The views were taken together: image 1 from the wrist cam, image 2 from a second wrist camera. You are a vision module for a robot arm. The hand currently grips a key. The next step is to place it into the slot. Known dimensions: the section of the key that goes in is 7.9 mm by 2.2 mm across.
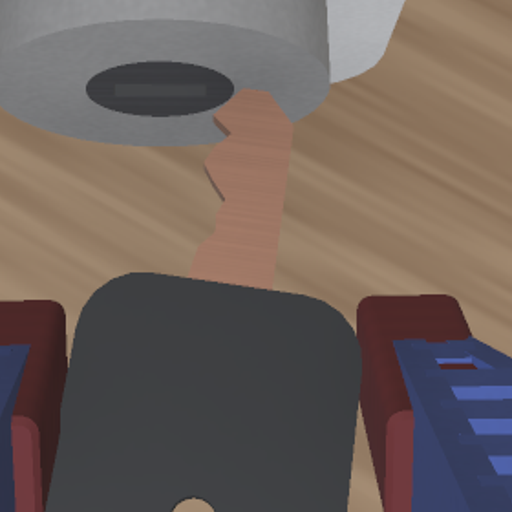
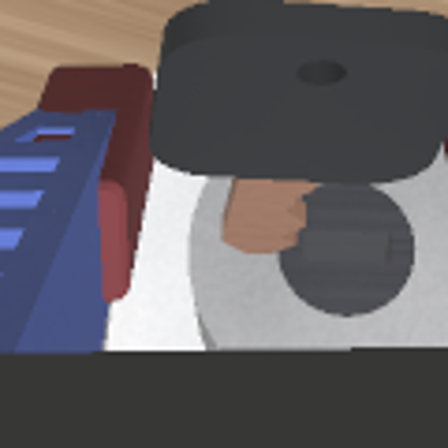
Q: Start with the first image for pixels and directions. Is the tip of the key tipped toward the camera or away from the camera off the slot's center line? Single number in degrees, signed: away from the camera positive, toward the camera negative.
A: -1
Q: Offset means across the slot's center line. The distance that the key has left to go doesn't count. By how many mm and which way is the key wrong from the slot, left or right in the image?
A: 8.9 mm right
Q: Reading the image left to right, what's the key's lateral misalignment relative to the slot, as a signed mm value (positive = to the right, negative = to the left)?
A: +8.9 mm
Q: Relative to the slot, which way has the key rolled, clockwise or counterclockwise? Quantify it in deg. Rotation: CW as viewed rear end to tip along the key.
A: Counterclockwise, 3 degrees
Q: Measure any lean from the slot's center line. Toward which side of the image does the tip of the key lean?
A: Right
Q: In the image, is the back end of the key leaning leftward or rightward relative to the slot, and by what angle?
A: Leftward, 9°
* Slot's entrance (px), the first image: [160, 90]
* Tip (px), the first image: [255, 93]
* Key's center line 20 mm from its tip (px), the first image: [224, 304]
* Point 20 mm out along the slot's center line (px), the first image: [159, 302]
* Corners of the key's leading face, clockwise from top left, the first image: [243, 88], [268, 91], [267, 99], [242, 96]
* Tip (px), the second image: [257, 243]
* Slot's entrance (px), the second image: [346, 246]
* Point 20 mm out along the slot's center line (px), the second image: [351, 164]
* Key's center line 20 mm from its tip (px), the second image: [286, 156]
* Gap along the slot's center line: 0.4 mm
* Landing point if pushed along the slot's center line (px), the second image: [257, 244]
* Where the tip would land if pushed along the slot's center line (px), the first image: [255, 90]
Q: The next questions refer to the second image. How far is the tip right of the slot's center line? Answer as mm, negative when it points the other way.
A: -8.9
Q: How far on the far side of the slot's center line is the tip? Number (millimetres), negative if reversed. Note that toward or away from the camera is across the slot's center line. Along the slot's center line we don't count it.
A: 0.3
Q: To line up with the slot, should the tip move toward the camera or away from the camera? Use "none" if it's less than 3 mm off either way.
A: none
